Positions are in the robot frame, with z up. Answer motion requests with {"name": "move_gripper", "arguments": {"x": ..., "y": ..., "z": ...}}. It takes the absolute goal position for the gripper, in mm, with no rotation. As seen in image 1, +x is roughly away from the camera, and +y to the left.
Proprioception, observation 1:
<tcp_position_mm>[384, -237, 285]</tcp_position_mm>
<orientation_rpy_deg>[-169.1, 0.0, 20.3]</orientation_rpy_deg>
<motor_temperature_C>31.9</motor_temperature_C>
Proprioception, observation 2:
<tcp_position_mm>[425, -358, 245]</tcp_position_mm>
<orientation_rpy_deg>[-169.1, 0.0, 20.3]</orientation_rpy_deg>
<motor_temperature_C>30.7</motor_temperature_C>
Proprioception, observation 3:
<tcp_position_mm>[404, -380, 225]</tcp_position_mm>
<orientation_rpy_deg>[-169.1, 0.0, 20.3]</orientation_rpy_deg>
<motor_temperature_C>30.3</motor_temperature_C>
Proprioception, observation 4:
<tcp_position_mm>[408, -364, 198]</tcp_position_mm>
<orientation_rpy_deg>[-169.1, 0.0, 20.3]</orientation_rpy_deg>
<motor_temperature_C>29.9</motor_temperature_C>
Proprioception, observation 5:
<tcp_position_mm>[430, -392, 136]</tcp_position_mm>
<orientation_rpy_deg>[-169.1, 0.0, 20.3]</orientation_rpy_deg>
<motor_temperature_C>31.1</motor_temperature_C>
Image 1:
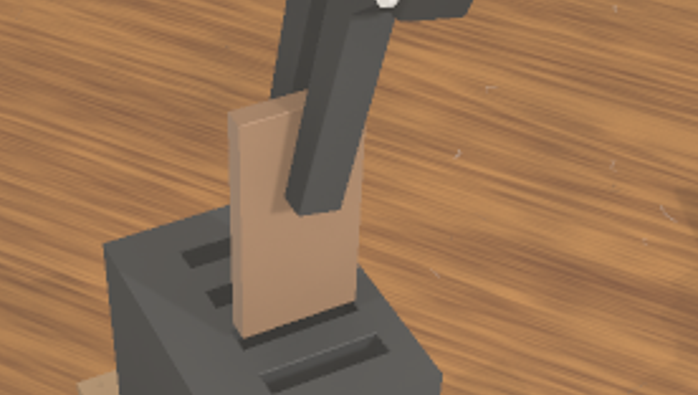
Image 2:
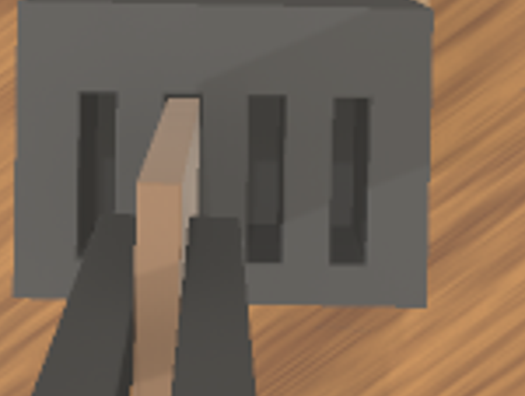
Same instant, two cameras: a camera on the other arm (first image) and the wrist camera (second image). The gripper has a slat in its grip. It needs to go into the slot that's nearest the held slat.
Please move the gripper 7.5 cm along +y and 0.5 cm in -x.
{"name": "move_gripper", "arguments": {"x": 425, "y": -317, "z": 136}}
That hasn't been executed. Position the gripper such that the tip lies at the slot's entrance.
{"name": "move_gripper", "arguments": {"x": 430, "y": -392, "z": 134}}
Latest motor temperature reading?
31.1 C
